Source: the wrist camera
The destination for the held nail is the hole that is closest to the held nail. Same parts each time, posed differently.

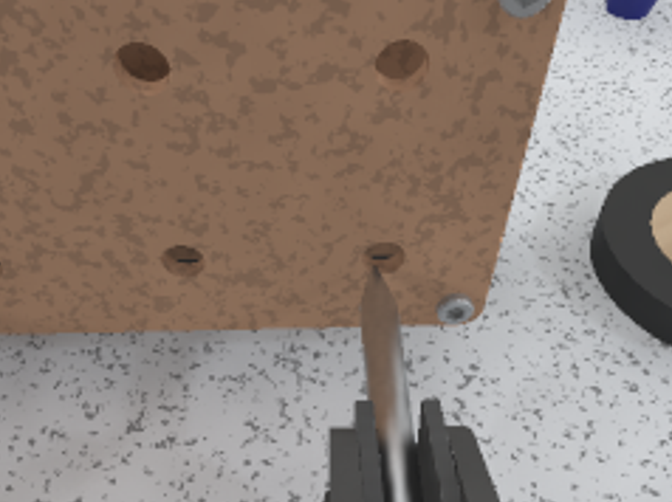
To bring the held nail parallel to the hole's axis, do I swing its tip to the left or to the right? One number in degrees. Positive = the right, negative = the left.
0
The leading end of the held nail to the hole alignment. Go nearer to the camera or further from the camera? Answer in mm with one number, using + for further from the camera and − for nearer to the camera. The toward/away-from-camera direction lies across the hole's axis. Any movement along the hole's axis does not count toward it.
-0.3
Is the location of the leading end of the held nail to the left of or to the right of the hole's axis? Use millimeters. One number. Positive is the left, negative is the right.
+1.7
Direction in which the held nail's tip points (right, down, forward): [-0.04, -0.79, 0.62]
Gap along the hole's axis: 1.3 mm

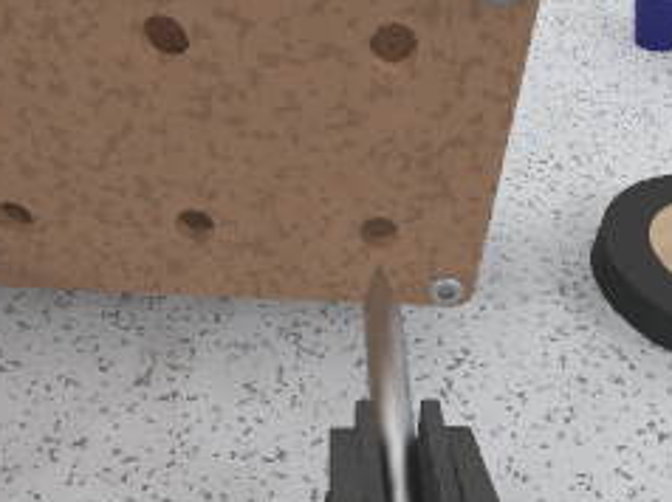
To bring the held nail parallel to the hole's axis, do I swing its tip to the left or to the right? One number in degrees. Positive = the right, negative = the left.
+4
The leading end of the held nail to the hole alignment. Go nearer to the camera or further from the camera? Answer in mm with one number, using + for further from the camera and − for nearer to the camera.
+2.5
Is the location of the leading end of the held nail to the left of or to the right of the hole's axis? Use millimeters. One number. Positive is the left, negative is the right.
+0.1
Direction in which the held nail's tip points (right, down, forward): [-0.02, -0.79, 0.61]
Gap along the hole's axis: 11.3 mm

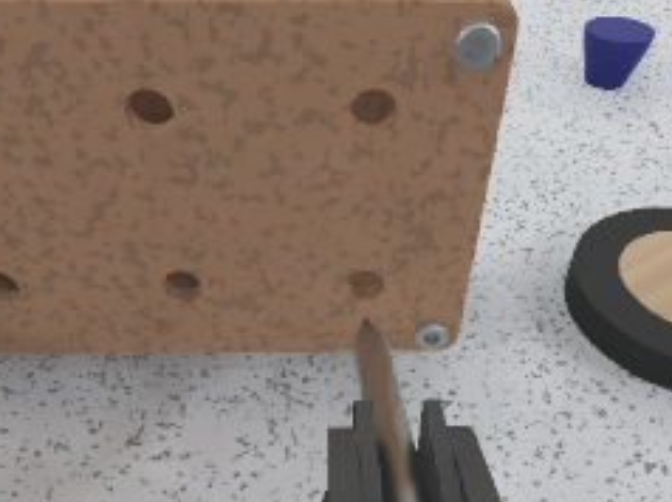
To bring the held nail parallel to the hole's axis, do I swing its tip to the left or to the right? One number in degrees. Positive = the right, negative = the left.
+4
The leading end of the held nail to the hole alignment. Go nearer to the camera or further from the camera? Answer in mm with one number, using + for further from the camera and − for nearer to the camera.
-1.6
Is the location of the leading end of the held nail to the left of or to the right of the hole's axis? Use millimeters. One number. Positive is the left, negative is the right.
+0.3
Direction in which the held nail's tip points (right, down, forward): [-0.06, -0.53, 0.84]
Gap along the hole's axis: 7.1 mm
